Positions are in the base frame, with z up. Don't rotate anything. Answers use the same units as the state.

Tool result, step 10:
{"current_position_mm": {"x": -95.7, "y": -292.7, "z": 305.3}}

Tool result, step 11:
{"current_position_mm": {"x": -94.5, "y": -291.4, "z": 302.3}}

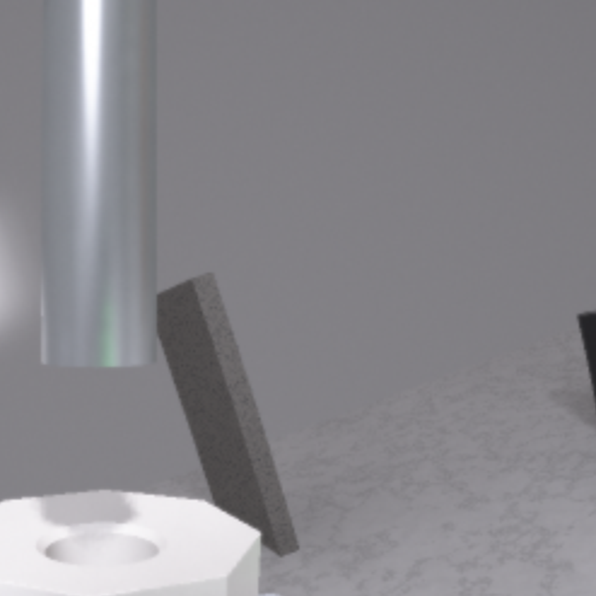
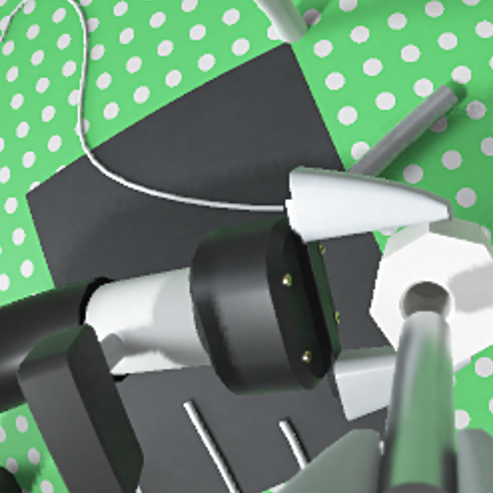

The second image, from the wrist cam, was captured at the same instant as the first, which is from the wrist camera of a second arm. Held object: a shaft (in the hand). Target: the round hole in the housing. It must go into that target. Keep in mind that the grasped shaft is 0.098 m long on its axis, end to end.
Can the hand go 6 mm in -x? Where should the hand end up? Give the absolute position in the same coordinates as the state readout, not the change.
{"x": -100.5, "y": -291.4, "z": 302.3}
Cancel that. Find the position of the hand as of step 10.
{"x": -95.7, "y": -292.7, "z": 305.3}
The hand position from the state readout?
{"x": -94.5, "y": -291.4, "z": 302.3}
